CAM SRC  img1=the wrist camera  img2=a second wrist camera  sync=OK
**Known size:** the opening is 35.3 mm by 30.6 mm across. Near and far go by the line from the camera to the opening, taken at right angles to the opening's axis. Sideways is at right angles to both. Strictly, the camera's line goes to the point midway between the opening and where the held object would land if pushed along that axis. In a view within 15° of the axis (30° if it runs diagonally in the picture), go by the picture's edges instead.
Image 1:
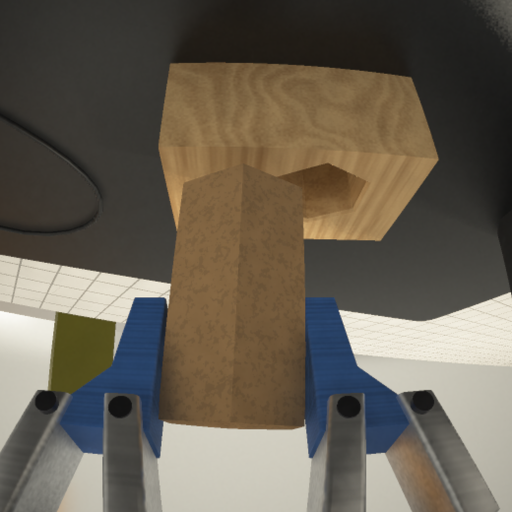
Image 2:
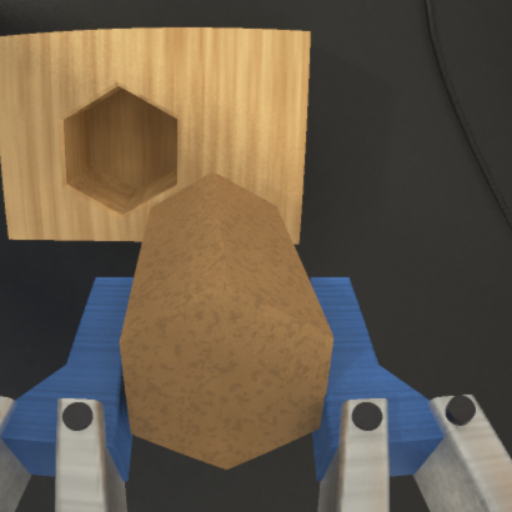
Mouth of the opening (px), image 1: (316, 196)
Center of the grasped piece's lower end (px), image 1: (242, 203)
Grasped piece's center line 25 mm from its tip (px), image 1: (238, 289)
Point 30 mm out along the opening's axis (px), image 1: (324, 280)
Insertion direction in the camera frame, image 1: [0.00, -0.93, 0.37]
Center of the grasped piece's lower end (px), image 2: (213, 240)
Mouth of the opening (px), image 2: (119, 152)
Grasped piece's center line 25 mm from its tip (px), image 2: (218, 287)
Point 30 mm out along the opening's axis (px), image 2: (93, 179)
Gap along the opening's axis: 14.8 mm
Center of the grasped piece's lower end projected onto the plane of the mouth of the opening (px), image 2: (214, 221)
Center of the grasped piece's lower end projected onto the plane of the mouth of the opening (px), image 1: (241, 159)
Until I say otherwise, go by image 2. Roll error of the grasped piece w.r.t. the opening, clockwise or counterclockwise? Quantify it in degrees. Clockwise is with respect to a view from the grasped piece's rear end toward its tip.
1° counterclockwise
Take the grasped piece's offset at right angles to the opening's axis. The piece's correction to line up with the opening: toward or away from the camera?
Toward
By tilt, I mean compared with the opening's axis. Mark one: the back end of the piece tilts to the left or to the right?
right
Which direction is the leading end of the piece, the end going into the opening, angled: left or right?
left
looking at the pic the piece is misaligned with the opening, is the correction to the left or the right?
to the left
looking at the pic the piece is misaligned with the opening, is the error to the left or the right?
to the right
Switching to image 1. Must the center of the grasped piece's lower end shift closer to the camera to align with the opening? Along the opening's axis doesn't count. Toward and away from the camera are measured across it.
No
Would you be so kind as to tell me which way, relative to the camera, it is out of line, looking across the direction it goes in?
Toward the camera
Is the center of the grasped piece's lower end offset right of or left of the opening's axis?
Left
